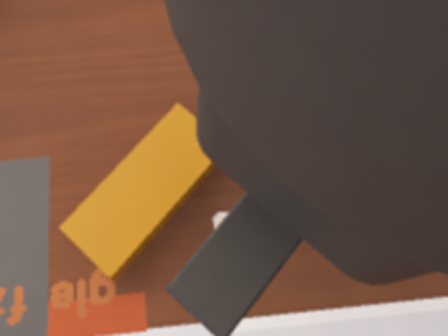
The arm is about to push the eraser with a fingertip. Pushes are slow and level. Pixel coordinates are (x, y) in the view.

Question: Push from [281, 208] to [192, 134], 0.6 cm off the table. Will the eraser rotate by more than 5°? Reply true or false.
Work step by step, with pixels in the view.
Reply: In the view, it goes mostly left.
The center of mass is at [147, 188].
The push's line passes above the center of mass.
Pushing left, above the center of mass, turns it counterclockwise.
Answer: true
